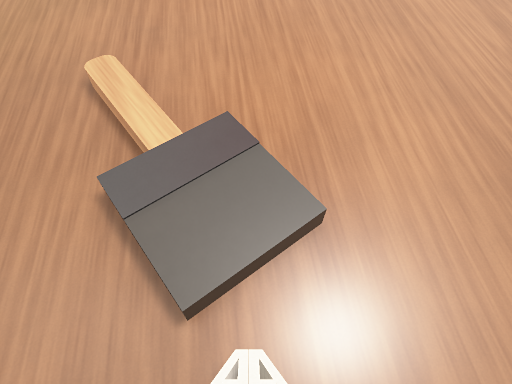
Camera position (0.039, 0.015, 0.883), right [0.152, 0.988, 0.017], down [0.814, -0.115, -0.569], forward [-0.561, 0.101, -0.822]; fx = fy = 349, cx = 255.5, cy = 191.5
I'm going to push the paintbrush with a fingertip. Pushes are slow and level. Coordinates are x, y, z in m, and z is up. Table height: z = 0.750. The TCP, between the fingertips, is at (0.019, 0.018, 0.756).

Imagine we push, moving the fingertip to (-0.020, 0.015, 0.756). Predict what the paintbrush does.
It slides along with almost no turn.
